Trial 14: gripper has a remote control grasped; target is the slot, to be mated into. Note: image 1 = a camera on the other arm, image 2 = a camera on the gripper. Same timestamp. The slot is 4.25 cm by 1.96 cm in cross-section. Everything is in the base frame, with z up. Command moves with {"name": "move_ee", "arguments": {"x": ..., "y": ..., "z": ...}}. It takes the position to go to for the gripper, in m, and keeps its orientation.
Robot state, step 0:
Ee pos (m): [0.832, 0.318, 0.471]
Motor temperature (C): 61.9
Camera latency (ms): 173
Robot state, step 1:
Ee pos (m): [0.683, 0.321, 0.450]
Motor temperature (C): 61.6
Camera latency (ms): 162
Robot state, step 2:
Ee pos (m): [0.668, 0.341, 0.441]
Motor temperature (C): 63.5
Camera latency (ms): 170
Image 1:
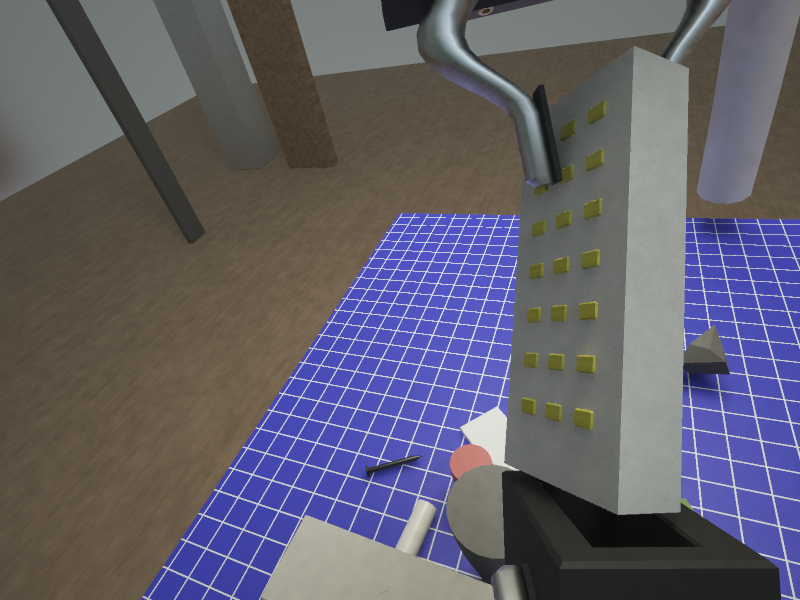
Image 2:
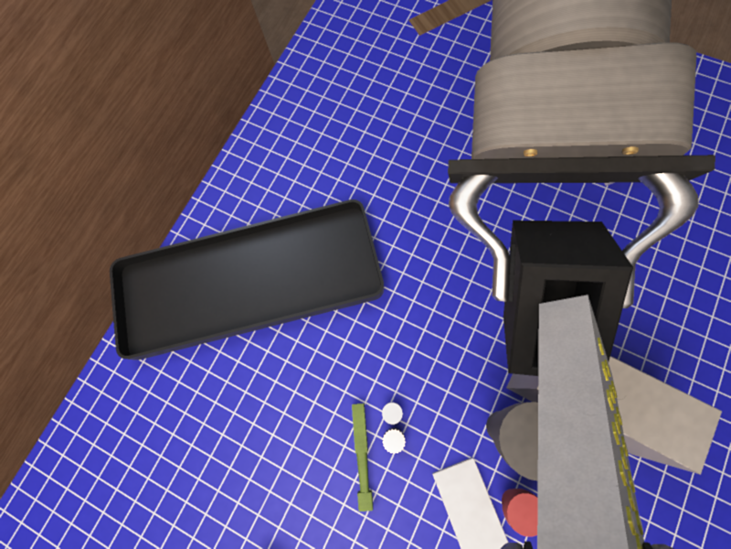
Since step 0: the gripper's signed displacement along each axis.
[-0.164, 0.023, -0.030]
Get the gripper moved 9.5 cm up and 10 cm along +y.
{"name": "move_ee", "arguments": {"x": 0.668, "y": 0.441, "z": 0.536}}
